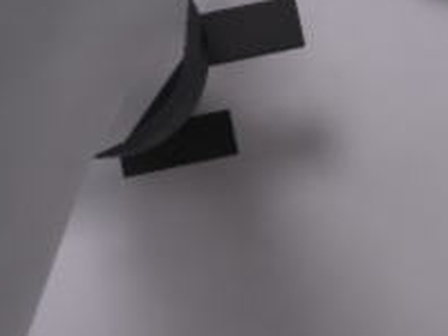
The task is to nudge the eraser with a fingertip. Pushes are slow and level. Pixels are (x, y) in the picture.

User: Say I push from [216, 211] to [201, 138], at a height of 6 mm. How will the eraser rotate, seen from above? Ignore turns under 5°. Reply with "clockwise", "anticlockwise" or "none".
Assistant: anticlockwise
